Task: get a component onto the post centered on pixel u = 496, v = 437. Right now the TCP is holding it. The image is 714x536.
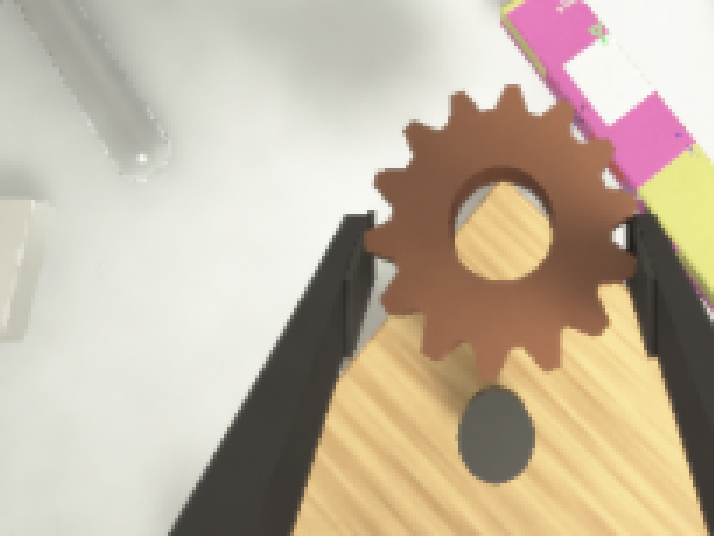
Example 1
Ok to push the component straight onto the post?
No. Move the component 0.9 mm left and 27.9 mm down in the image. Then push it straight on.
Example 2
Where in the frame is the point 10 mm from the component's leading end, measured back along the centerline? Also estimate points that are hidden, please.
[502, 226]
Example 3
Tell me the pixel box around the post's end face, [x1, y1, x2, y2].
[457, 391, 535, 484]
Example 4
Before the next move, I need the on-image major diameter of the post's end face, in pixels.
93
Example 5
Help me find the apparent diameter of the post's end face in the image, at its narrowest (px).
78
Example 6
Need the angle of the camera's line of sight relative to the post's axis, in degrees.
4
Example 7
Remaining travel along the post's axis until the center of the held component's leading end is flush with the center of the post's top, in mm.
Unclear when looking along the axis: about 16 to 34 mm. A look from the side would settle it.
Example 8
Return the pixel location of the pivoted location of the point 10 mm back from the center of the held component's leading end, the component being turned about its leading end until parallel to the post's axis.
[503, 226]
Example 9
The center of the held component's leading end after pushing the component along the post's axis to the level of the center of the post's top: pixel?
[501, 246]
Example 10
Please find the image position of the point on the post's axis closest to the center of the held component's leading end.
[496, 449]
